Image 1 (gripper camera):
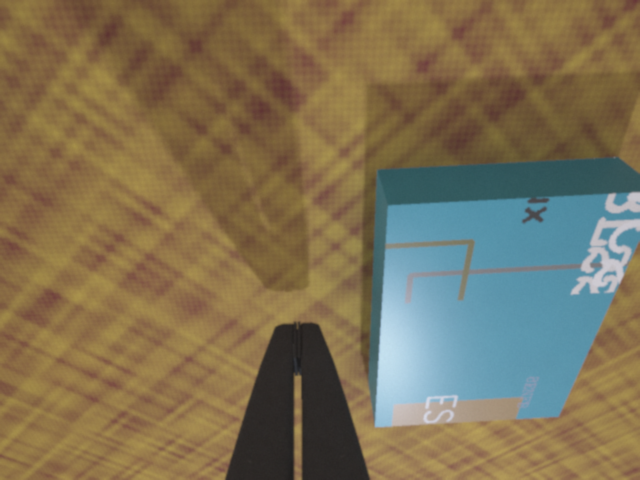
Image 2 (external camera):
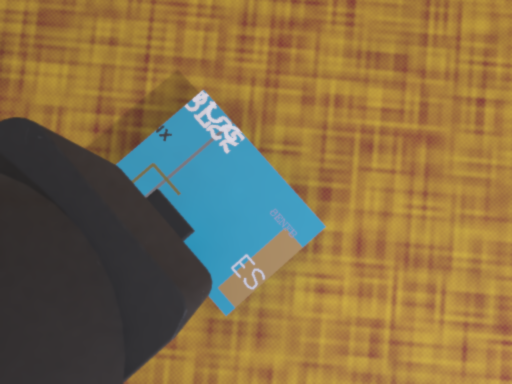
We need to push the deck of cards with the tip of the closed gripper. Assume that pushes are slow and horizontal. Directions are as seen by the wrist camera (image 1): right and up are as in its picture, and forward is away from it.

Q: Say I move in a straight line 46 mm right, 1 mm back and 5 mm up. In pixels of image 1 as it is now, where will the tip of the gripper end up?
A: (445, 315)

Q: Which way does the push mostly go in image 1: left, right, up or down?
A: right

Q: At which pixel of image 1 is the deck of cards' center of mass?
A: (480, 310)

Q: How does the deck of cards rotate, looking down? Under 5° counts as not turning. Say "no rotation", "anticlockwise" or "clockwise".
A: no rotation

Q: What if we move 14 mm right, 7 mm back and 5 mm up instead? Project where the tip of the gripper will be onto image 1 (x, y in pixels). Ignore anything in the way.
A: (344, 318)
